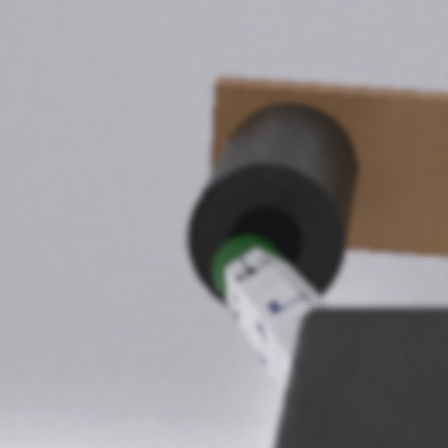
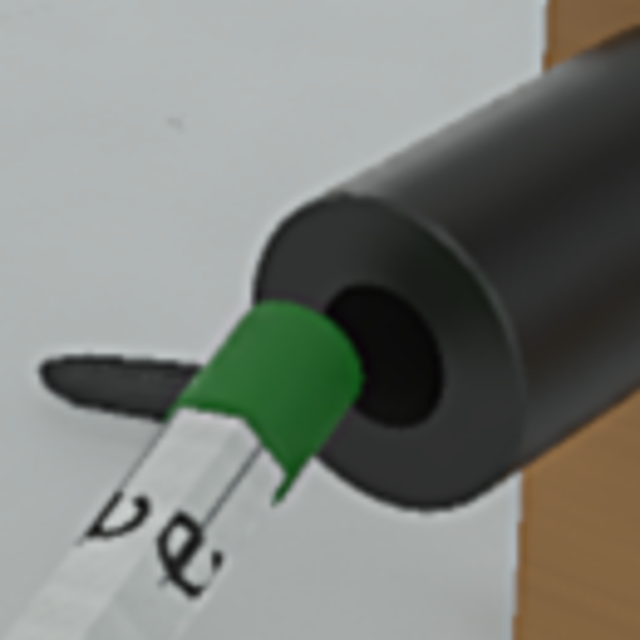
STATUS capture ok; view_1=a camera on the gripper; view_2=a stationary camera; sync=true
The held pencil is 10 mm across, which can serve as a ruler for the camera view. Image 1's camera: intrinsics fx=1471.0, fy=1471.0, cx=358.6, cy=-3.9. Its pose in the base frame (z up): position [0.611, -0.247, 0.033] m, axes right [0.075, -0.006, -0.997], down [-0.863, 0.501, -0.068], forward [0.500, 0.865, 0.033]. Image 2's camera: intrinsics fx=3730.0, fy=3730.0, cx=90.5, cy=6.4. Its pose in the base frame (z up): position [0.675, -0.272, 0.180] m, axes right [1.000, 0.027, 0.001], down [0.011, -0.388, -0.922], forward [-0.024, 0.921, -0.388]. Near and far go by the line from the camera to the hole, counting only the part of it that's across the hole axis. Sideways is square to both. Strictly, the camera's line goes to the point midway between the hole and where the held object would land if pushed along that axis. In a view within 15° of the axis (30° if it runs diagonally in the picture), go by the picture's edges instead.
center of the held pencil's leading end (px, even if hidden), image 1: (245, 268)
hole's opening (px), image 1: (266, 241)
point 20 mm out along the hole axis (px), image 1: (251, 286)
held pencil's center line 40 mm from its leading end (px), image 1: (286, 320)
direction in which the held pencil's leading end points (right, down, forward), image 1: [-0.20, 0.02, 0.98]
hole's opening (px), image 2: (381, 356)
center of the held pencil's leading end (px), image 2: (303, 349)
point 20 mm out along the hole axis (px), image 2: (208, 461)
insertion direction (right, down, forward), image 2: [0.65, -0.29, 0.70]
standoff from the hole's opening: 6.2 mm
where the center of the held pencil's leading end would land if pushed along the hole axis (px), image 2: (356, 318)
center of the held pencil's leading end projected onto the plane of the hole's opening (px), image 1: (250, 255)
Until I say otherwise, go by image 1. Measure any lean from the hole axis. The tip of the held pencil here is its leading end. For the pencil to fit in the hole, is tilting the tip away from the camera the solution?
No
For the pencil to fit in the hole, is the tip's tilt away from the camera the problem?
Yes
